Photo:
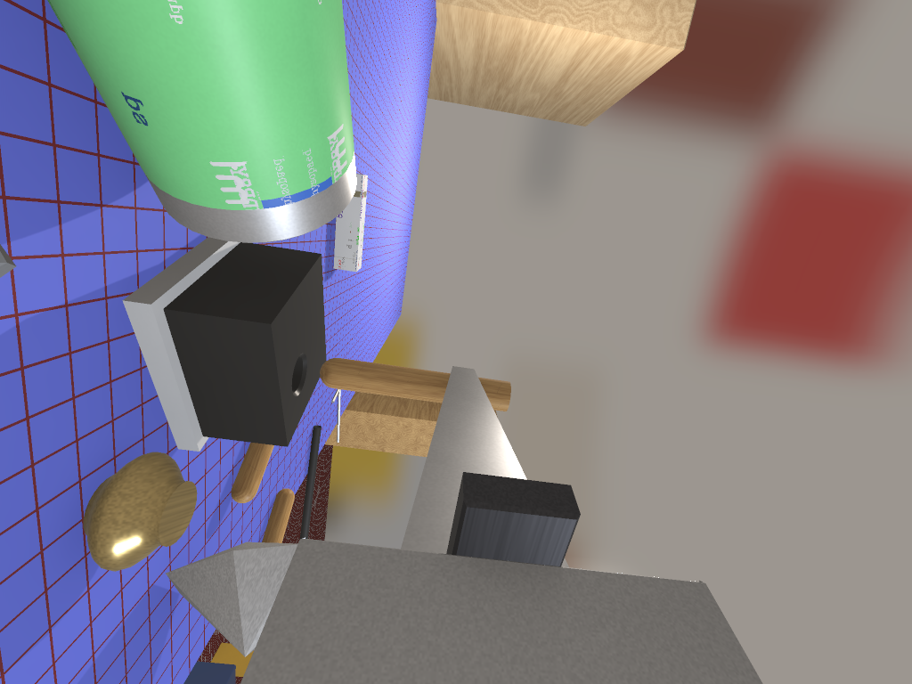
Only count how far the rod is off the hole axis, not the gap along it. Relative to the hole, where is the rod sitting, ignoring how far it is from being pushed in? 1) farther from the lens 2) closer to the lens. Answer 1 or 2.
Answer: 2
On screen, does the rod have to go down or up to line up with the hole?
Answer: Down
